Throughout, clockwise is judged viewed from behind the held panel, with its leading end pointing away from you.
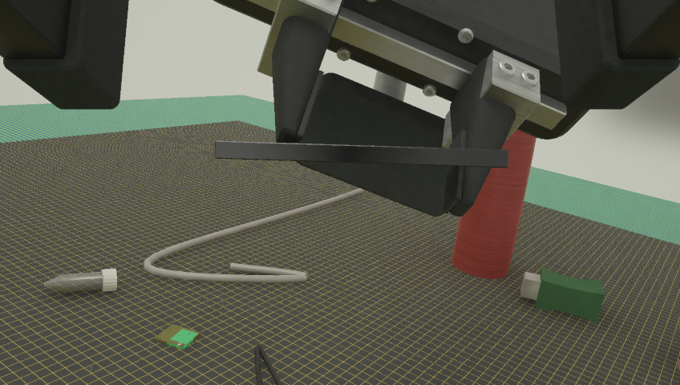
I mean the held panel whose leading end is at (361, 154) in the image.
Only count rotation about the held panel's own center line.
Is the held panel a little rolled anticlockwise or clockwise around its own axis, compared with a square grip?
clockwise

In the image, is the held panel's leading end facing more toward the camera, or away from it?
toward

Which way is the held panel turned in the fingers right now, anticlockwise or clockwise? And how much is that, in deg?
20 degrees clockwise
